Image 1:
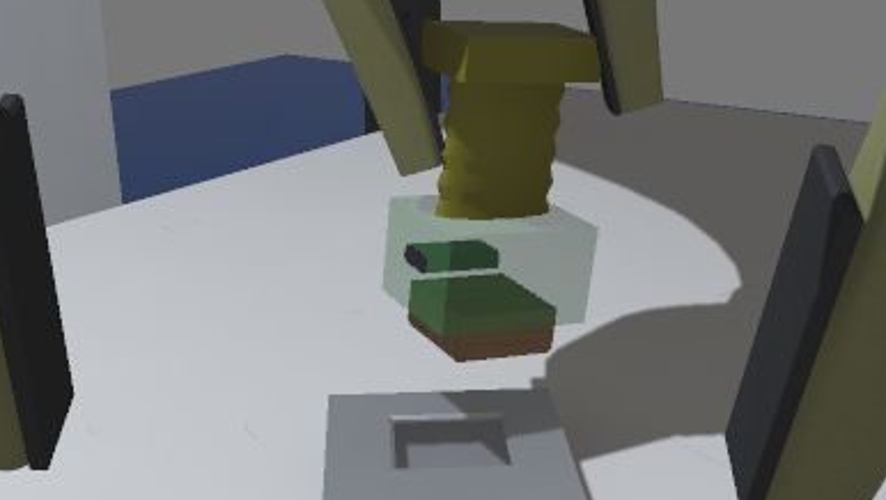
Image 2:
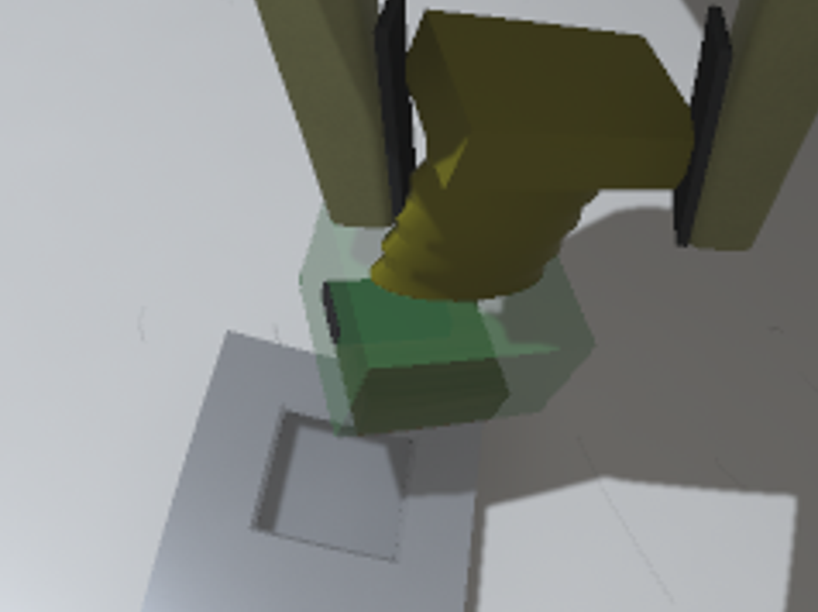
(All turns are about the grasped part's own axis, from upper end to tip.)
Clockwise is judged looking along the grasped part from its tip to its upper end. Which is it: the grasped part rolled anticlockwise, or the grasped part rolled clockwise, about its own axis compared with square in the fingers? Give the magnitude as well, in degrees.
24 deg clockwise

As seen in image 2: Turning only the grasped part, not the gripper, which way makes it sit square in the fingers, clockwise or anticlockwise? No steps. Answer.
Clockwise
